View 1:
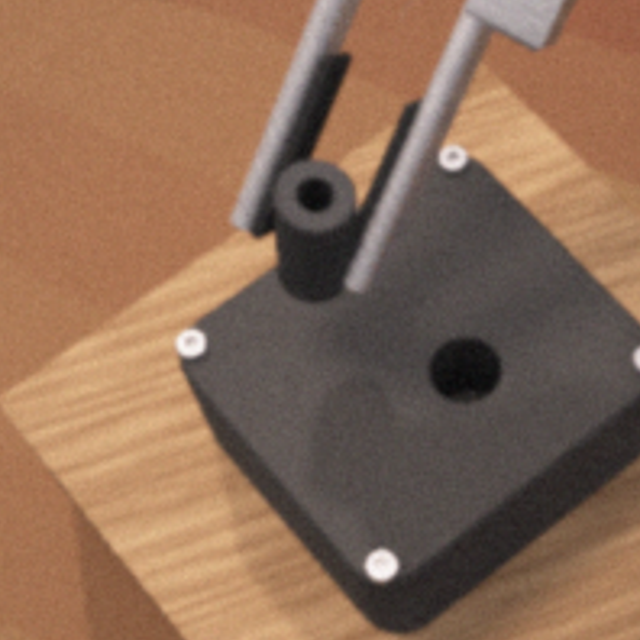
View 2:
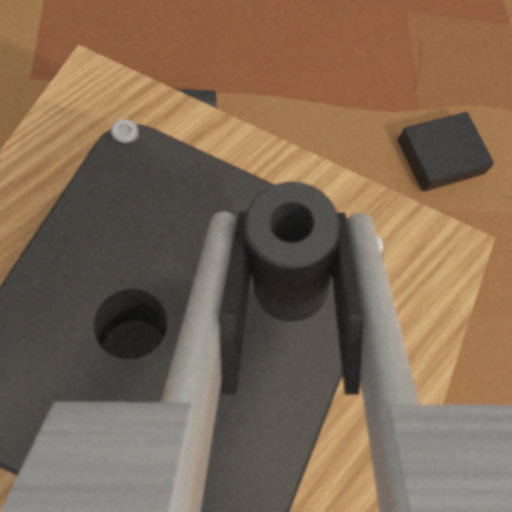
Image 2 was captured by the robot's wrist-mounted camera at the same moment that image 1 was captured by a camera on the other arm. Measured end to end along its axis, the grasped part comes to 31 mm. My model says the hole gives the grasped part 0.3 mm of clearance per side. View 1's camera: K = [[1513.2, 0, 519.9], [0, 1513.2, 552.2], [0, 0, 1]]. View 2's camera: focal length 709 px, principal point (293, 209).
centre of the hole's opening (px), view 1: (465, 369)
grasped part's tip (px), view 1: (314, 268)
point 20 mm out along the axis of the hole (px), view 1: (461, 325)
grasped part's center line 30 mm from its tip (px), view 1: (315, 199)
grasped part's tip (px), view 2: (291, 284)
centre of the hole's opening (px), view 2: (130, 323)
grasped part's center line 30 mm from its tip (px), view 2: (291, 225)
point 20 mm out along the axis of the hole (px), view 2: (127, 296)
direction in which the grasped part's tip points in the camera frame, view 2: [-0.01, 0.42, 0.91]
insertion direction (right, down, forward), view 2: [-0.17, 0.41, 0.90]
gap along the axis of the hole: 23.2 mm
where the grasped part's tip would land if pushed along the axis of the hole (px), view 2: (274, 315)
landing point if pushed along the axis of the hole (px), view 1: (328, 322)
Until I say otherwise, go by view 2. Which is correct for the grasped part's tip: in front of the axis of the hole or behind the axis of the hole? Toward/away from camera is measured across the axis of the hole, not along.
behind
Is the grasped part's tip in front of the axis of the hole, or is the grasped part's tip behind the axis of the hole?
behind
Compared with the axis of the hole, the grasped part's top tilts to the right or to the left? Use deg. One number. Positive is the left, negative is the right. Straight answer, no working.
10
